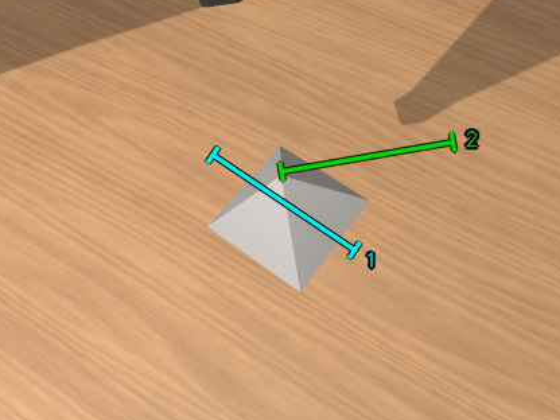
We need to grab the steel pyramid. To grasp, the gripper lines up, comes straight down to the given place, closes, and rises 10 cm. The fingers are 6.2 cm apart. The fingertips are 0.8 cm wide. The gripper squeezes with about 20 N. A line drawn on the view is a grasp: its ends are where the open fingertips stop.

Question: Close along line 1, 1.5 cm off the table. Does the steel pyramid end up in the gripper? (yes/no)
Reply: no
